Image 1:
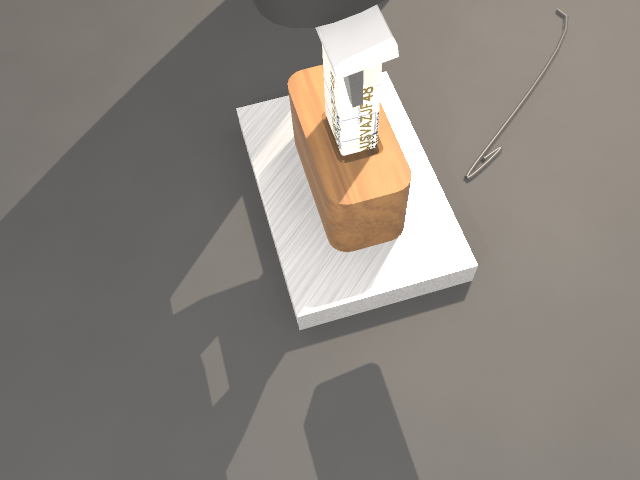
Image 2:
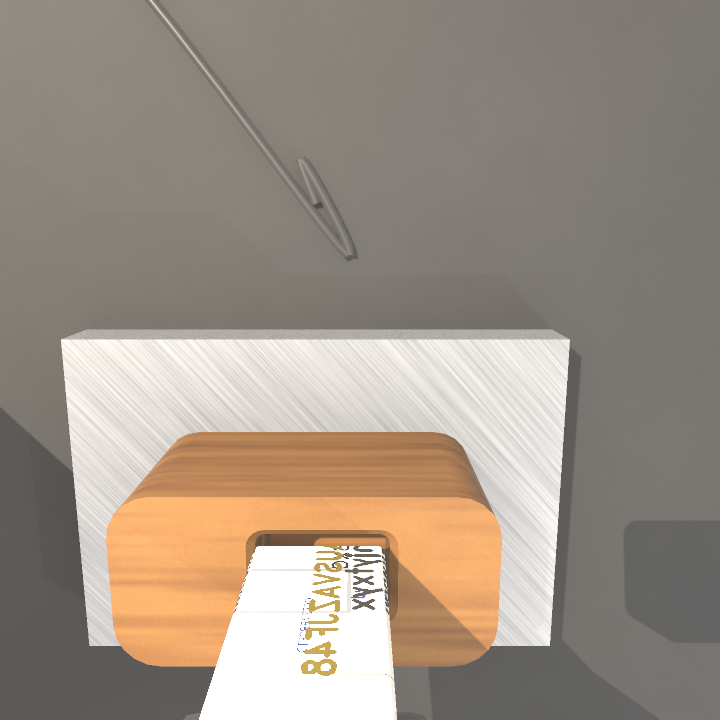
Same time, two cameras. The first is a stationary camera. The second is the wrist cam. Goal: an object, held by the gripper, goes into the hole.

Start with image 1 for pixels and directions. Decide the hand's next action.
It's lined up and straight, so guide it straight in.
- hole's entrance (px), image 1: [351, 132]
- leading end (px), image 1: [350, 129]
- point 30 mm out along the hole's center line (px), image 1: [352, 92]
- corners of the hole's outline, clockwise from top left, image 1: [323, 114], [361, 104], [380, 150], [341, 160]
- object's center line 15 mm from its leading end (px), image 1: [350, 110]
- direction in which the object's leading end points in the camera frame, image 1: [0.04, 0.49, 0.87]
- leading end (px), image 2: [319, 583]
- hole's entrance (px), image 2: [322, 578]
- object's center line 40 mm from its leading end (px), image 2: [306, 701]
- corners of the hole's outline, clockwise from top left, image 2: [253, 537], [390, 537], [389, 617], [256, 617]
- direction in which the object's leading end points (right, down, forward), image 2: [0.00, -0.20, 0.98]
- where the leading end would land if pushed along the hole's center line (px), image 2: [319, 579]
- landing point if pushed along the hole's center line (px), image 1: [350, 131]
